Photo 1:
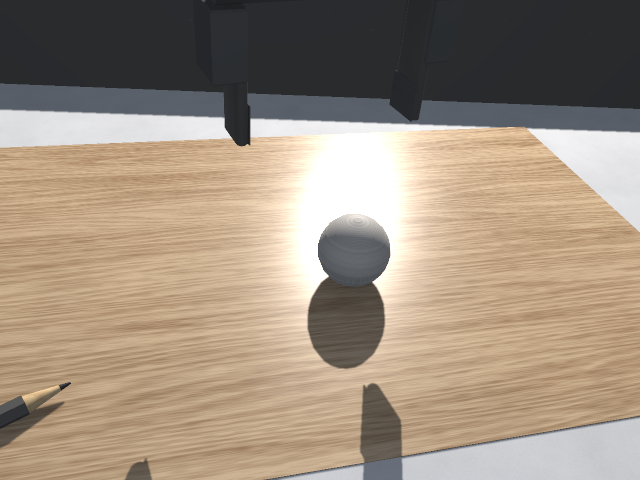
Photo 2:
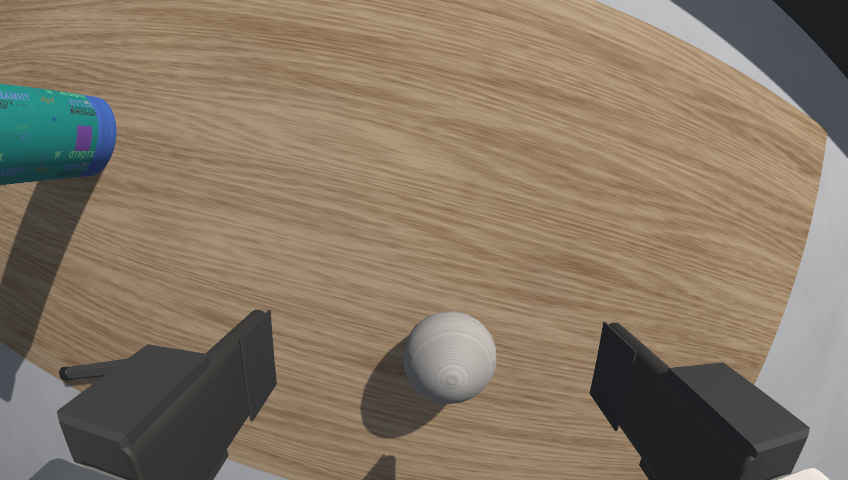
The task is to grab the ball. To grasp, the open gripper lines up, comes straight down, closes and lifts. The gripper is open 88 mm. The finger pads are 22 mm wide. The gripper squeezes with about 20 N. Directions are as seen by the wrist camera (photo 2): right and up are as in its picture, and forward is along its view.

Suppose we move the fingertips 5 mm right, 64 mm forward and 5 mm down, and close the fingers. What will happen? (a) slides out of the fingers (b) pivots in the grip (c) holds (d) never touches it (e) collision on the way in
c

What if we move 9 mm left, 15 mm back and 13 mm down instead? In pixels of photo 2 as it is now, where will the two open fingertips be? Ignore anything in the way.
(225, 410) and (580, 427)

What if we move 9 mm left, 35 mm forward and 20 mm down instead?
(285, 375) and (530, 386)
